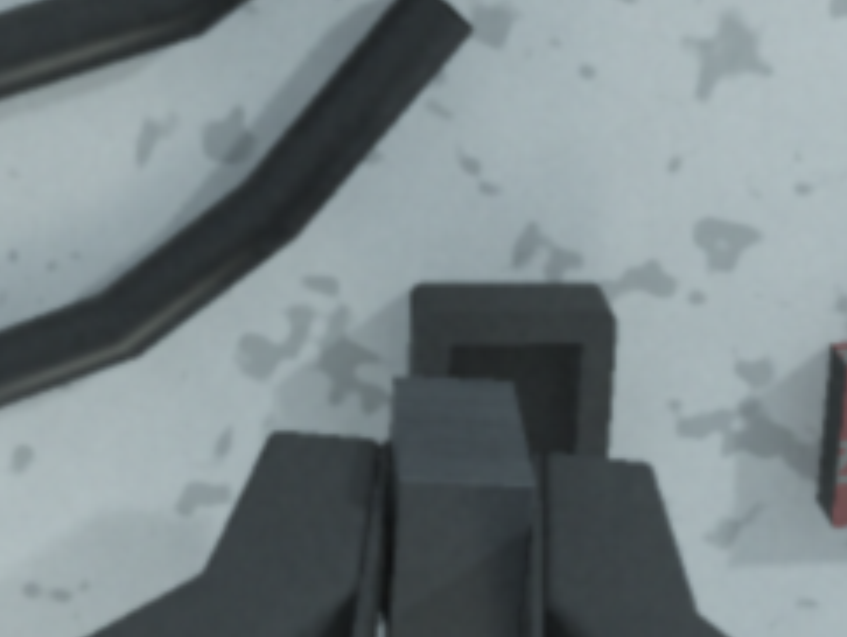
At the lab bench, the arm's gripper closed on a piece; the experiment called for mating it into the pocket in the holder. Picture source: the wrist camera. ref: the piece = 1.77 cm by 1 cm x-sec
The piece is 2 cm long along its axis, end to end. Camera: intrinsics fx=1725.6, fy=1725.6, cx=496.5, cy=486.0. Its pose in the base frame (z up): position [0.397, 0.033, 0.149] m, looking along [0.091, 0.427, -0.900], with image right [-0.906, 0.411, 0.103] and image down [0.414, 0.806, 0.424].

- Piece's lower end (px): (444, 474)
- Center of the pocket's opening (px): (511, 445)
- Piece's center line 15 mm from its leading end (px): (454, 556)
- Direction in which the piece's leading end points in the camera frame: [-0.08, -0.43, 0.90]
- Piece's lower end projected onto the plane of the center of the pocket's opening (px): (437, 433)
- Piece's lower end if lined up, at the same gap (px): (523, 486)
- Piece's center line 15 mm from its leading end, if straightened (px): (459, 555)
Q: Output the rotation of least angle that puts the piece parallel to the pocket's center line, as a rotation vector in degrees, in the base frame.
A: [-1, -1, 0]
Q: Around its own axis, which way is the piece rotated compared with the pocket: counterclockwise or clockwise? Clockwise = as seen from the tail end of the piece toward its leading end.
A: Clockwise
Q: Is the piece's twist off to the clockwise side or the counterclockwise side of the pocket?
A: clockwise
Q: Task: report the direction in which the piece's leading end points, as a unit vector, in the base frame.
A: [-0.03, 0.01, -1.00]
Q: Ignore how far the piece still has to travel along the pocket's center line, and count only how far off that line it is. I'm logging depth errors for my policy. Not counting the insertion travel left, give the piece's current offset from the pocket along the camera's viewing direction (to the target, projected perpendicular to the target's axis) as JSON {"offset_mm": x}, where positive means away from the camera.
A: {"offset_mm": -2.7}
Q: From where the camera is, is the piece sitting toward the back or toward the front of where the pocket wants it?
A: front
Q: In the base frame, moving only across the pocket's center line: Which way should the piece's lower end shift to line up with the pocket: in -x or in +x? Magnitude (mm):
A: -x, 5.5 mm
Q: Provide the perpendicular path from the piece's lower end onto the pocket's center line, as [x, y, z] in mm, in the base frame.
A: [-5.5, 4.1, 0.0]
